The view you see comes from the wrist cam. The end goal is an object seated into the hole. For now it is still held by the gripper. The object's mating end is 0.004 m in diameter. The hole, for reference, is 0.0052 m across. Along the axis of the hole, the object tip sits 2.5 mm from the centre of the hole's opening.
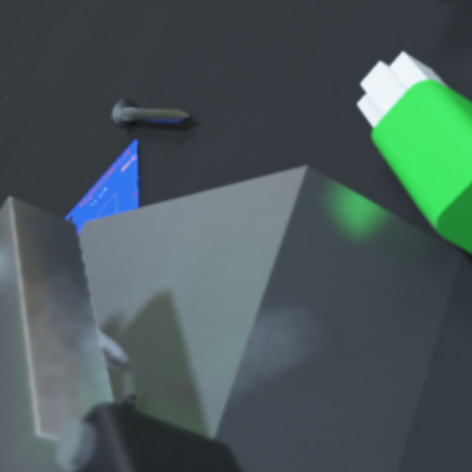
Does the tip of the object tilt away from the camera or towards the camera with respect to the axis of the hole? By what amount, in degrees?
towards, 3 deg

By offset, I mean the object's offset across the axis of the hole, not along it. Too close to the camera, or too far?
Too close.

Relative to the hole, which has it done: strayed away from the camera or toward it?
toward

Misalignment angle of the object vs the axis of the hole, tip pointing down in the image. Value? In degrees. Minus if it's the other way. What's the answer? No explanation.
9

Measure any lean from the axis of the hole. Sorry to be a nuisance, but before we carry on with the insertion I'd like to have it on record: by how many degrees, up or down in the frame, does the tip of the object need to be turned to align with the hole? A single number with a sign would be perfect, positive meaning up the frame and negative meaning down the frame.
+9°
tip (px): (140, 374)
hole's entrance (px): (127, 408)
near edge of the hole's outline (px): (134, 412)
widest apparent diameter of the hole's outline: 32 px
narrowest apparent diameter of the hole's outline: 15 px
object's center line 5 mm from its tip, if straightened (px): (114, 362)
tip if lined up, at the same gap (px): (114, 402)
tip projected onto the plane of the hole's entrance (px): (153, 381)
